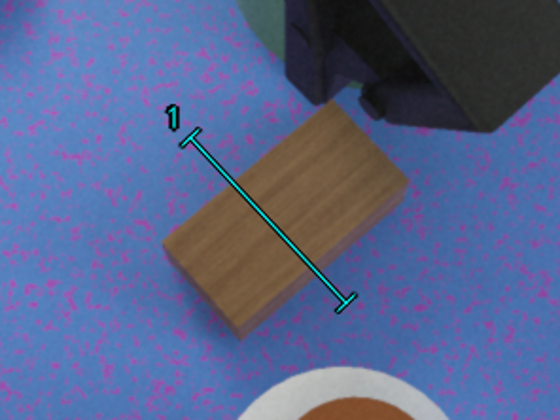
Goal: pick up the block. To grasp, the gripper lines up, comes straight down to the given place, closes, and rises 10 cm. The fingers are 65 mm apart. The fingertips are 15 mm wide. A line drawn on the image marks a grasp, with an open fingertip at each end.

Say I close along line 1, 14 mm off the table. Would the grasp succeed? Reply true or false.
true
